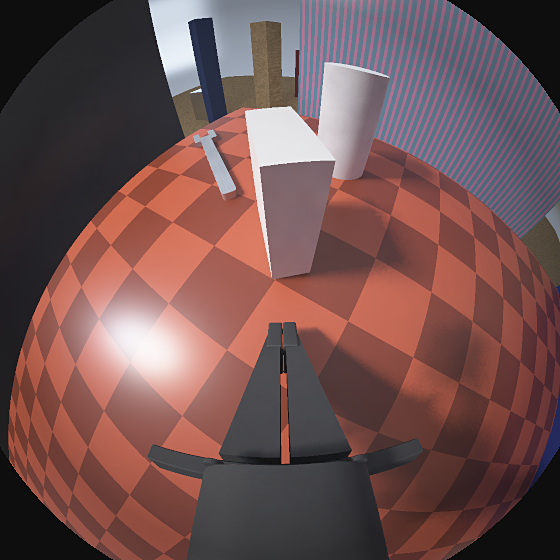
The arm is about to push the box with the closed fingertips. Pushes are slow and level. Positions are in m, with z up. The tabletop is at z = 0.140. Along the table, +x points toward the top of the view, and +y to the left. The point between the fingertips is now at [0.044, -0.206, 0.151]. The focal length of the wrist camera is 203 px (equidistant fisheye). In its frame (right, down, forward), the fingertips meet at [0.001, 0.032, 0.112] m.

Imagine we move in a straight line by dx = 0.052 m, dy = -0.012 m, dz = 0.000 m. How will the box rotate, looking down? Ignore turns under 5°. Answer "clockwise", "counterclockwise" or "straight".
counterclockwise

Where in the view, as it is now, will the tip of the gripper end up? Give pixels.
[299, 256]

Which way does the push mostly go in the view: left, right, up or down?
up

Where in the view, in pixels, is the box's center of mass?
[280, 194]

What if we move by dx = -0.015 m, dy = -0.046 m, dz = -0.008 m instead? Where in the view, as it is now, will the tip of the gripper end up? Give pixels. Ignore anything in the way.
[356, 358]

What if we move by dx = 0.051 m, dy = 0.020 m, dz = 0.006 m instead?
[250, 254]
